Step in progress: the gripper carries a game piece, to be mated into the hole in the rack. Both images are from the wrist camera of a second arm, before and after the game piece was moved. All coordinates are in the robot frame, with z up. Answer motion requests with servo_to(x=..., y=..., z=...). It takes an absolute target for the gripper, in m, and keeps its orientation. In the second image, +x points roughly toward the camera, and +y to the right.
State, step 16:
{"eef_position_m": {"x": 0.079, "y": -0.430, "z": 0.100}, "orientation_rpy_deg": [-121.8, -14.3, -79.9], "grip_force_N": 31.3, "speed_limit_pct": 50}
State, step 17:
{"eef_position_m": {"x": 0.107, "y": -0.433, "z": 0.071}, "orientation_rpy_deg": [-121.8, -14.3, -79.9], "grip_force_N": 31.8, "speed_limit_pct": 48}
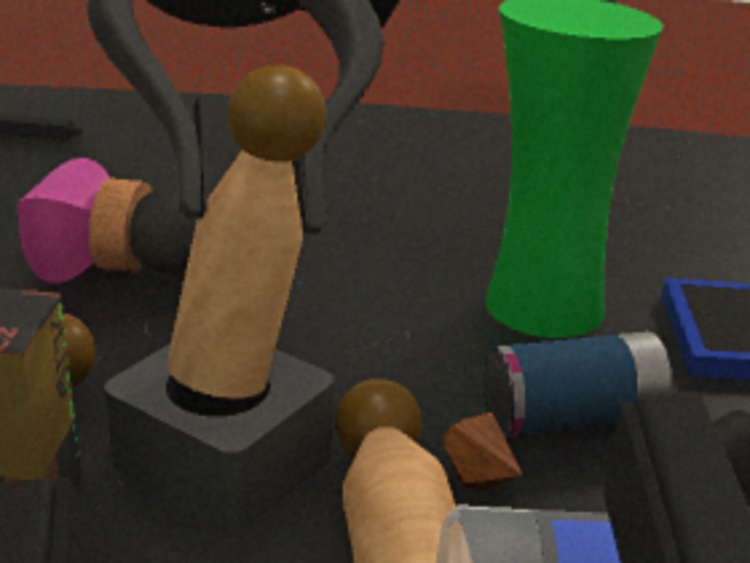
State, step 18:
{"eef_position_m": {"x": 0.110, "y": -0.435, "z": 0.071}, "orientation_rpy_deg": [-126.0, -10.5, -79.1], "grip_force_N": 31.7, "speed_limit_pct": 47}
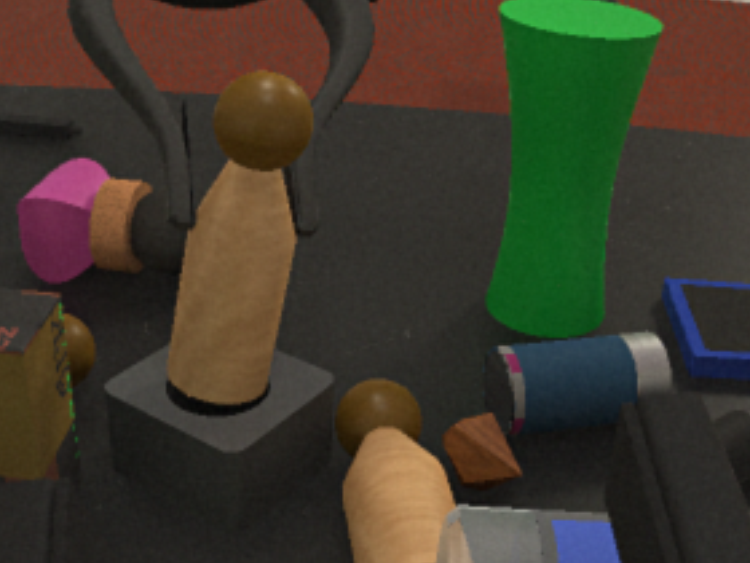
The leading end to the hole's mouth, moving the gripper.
servo_to(x=0.110, y=-0.435, z=0.069)
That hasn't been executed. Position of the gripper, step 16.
{"x": 0.079, "y": -0.430, "z": 0.100}
